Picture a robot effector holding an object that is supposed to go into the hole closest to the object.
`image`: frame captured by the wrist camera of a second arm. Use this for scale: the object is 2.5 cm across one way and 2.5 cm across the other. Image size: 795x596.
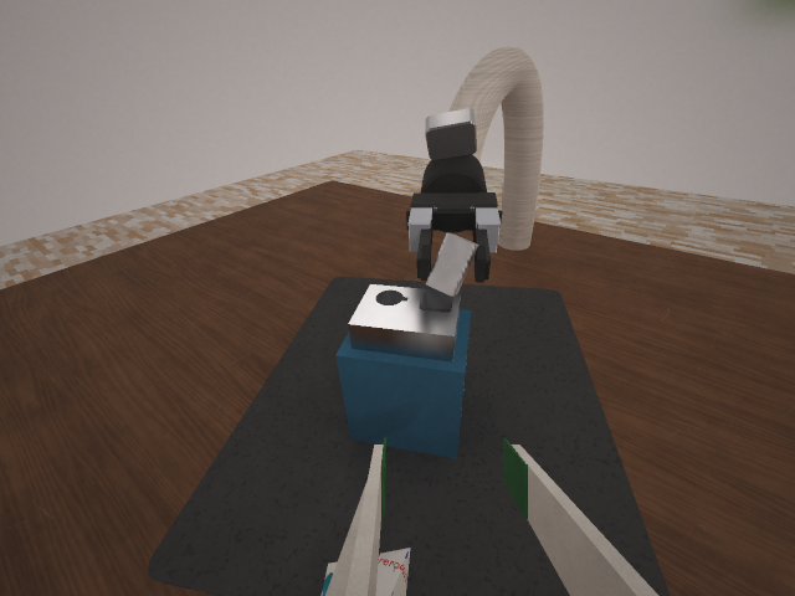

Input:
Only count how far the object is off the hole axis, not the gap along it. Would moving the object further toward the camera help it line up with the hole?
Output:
Yes

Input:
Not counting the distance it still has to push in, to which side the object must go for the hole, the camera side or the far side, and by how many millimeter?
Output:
To the camera side, 5.8 mm.

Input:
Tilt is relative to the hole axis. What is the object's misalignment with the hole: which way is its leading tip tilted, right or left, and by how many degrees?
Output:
Left, 21 degrees

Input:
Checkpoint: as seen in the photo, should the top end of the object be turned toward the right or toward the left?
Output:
left

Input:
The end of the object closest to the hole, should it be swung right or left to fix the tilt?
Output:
It should be swung right.

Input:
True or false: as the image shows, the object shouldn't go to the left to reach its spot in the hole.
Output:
False

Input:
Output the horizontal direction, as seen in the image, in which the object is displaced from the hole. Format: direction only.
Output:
right

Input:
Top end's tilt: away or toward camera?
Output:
away

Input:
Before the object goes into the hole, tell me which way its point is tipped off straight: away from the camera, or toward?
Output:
Toward

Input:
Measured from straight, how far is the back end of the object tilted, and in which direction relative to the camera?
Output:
20°, away from the camera
